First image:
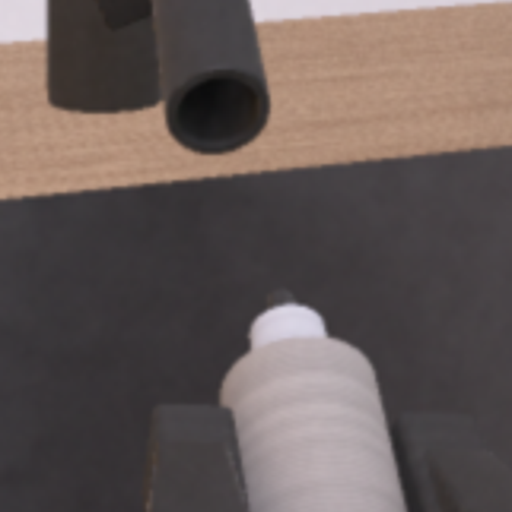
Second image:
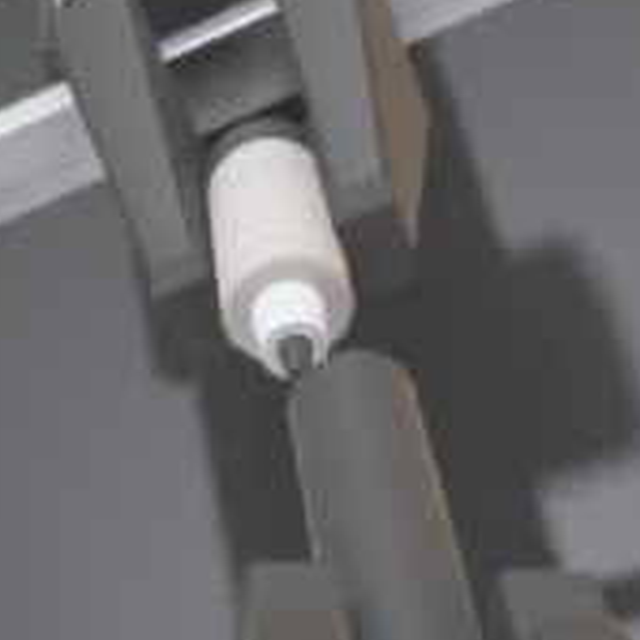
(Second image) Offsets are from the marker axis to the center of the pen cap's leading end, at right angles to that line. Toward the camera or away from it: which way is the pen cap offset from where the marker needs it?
Toward
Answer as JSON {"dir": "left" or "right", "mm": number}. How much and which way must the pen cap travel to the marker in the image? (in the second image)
{"dir": "left", "mm": 4}
